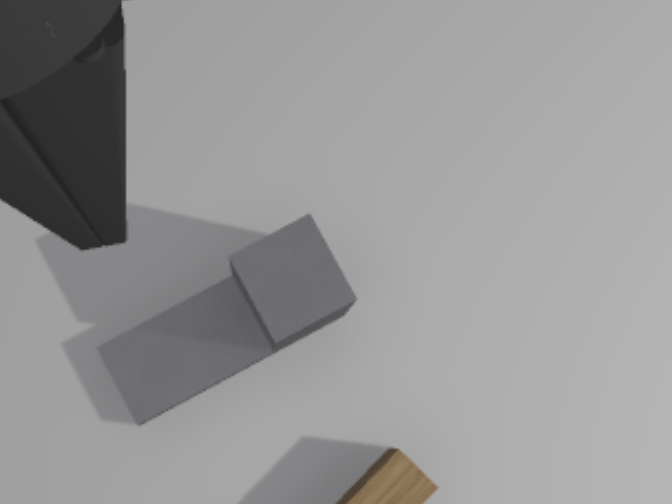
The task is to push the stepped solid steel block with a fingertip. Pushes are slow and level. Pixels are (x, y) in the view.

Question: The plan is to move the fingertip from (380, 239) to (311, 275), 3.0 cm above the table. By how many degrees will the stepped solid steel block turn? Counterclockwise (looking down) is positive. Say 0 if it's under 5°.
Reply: 0

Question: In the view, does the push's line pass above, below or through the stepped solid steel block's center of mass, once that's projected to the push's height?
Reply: Through it

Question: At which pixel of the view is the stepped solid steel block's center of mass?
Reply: (260, 306)
